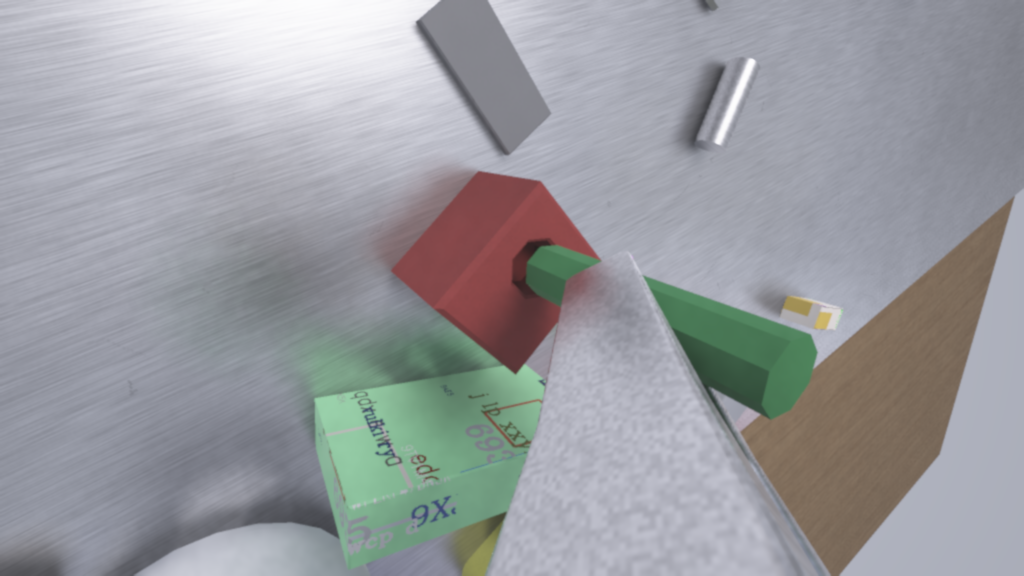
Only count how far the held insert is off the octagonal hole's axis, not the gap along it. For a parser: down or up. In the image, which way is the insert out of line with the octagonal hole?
up

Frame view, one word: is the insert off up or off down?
up
